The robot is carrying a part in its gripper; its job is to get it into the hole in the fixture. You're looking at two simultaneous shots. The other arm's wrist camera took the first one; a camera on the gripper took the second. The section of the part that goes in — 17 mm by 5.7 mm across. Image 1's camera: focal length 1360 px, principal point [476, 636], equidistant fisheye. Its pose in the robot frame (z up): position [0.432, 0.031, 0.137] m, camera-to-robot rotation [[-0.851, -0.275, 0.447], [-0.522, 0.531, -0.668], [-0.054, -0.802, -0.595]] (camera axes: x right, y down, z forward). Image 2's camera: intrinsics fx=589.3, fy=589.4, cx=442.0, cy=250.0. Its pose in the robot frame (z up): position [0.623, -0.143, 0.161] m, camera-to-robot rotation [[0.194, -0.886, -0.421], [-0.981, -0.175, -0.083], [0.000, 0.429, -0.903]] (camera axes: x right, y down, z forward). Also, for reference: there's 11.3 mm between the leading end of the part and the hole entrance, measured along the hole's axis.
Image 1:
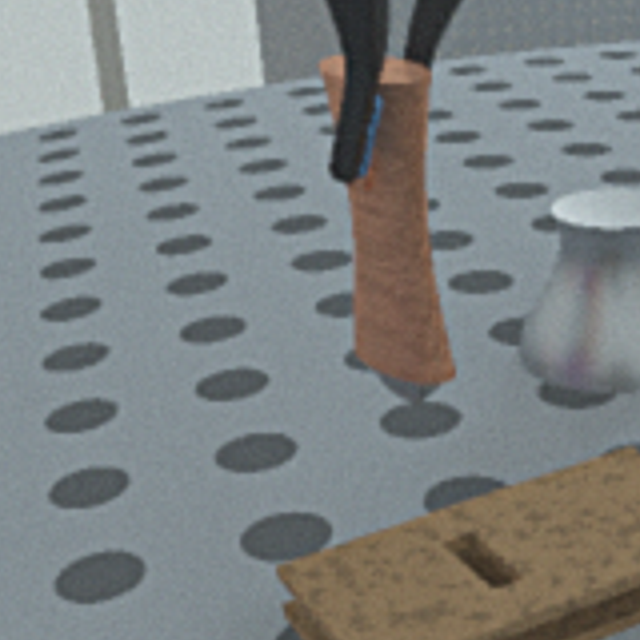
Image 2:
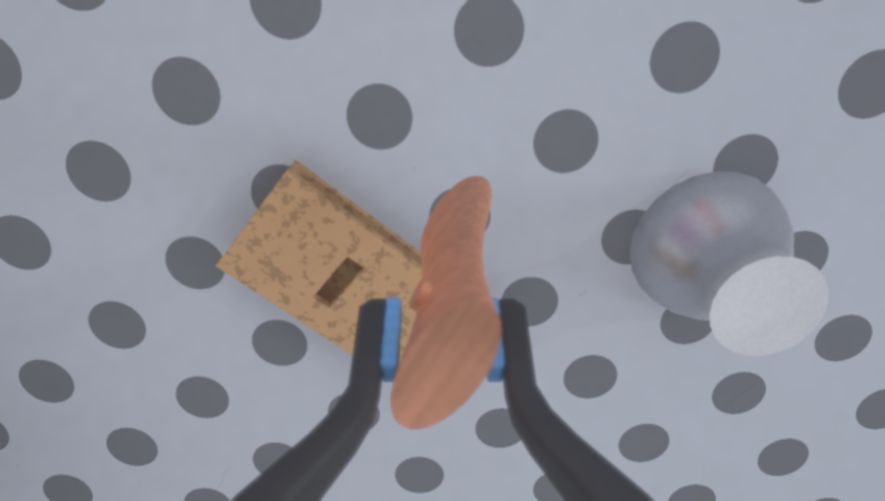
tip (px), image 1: [407, 395]
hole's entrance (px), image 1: [482, 559]
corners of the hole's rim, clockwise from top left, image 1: [442, 542], [472, 531], [523, 577], [493, 588]
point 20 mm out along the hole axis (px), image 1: [475, 456]
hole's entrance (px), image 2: [337, 283]
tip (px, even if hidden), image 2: [456, 211]
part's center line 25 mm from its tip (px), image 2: [452, 254]
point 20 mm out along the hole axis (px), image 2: [325, 320]
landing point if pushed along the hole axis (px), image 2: [455, 195]
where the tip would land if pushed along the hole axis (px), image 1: [412, 447]
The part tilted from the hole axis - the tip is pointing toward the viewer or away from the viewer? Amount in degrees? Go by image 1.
2.8° away
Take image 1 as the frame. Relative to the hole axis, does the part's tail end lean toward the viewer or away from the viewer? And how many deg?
2.8° toward
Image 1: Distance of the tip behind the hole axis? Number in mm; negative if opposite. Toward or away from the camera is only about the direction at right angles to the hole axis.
41.6
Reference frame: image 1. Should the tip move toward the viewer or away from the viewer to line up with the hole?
toward
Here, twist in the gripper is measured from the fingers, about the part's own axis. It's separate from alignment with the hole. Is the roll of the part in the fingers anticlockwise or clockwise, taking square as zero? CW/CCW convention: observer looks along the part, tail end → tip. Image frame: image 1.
clockwise
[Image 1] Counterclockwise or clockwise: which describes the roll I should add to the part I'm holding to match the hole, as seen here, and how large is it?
Clockwise, 11.0°.
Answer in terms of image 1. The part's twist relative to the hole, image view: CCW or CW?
CCW
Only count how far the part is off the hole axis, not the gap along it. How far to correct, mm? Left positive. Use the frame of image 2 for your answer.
27.9 mm
